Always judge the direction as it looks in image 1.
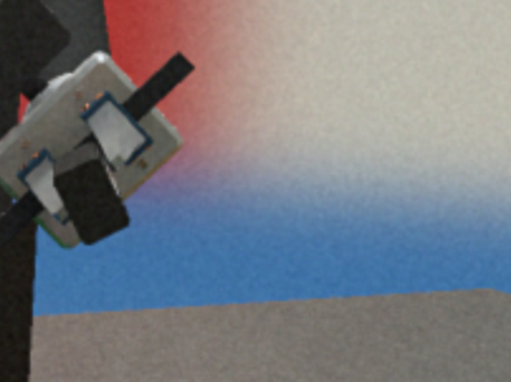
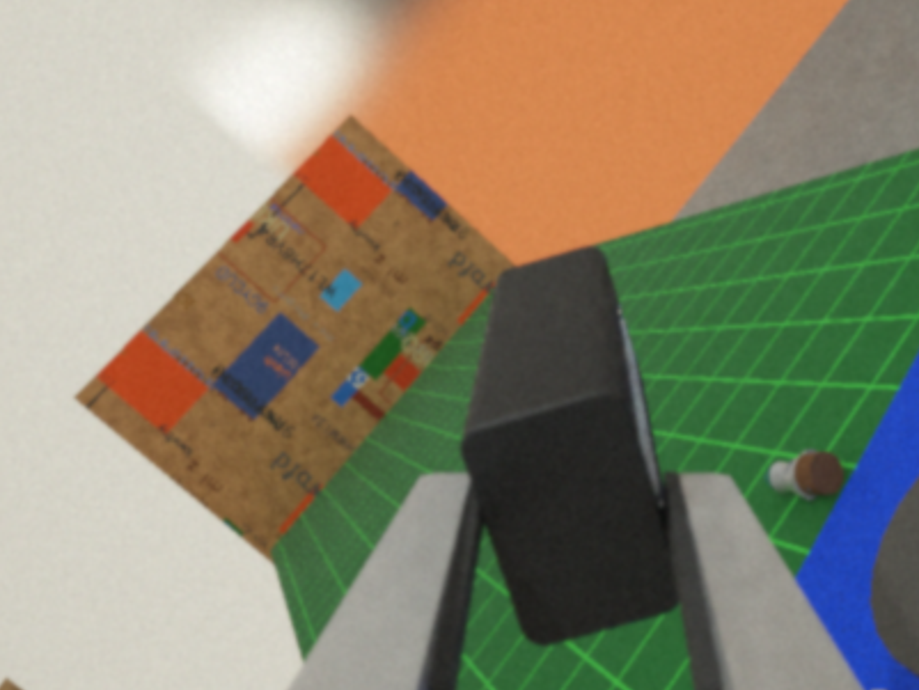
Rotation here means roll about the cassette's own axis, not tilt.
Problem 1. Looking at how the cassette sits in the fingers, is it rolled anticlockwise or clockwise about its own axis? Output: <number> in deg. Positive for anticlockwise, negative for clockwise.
-17
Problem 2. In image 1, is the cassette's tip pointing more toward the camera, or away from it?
toward
